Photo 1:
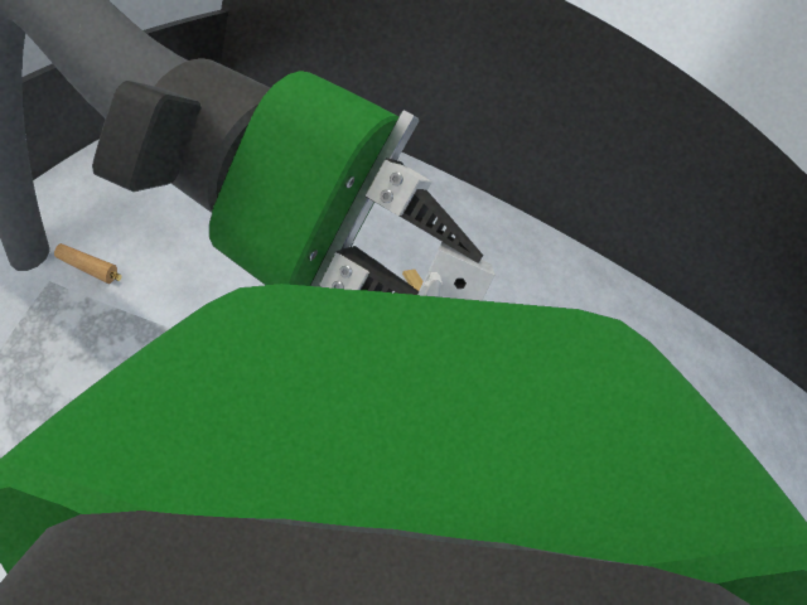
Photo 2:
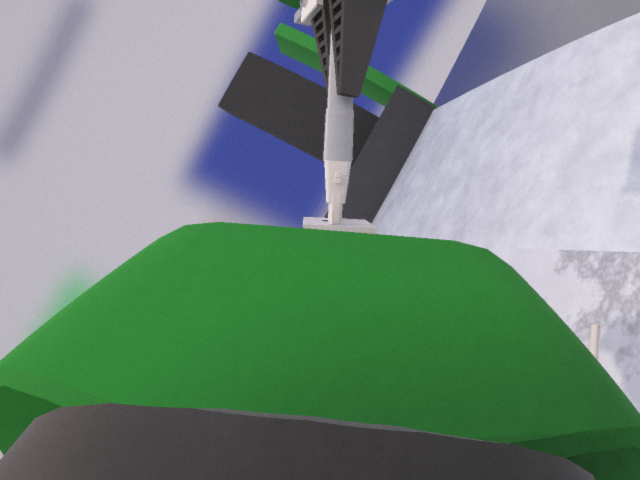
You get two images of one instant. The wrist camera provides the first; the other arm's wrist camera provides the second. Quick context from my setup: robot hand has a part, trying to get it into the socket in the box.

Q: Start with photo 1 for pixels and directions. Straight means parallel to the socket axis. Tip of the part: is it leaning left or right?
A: Left.
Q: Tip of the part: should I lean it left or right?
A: Right.
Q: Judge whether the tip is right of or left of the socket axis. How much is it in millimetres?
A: Left, 10.2 mm
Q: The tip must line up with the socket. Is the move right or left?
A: Right
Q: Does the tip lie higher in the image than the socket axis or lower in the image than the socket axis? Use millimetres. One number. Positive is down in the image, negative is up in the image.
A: -2.5
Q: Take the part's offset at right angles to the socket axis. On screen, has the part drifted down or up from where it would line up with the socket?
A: Up
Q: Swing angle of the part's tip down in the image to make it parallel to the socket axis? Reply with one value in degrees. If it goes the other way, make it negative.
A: 1
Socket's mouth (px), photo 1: (460, 283)
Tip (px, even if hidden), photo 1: (434, 276)
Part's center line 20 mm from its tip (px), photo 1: (433, 291)
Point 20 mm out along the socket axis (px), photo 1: (459, 298)
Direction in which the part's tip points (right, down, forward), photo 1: [0.09, -0.32, 0.94]
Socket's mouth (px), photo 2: (327, 220)
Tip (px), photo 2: (334, 223)
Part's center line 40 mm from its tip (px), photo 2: (340, 107)
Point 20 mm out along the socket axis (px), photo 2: (330, 166)
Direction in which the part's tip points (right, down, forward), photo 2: [-0.05, 0.99, 0.13]
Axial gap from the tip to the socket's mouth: 0.2 mm
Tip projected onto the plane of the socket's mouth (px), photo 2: (334, 224)
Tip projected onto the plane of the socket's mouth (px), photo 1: (434, 276)
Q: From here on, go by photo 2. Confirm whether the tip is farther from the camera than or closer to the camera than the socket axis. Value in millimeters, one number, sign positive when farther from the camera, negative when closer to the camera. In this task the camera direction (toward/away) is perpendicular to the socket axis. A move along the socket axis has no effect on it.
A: -10.2
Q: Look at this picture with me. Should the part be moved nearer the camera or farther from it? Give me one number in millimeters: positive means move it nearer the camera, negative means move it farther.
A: -10.2 mm
